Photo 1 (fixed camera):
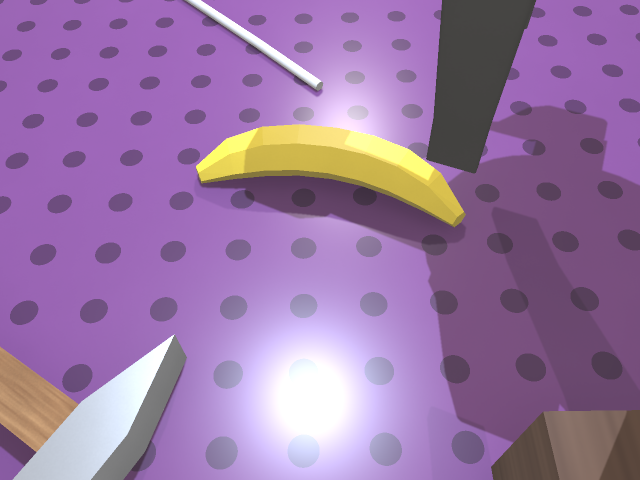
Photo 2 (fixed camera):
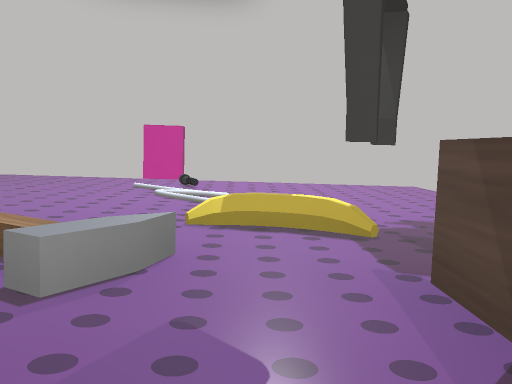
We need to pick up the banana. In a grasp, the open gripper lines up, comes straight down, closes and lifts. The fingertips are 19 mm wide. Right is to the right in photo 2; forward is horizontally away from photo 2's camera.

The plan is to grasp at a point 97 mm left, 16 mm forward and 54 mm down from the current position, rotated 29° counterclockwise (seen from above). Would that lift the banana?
Yes
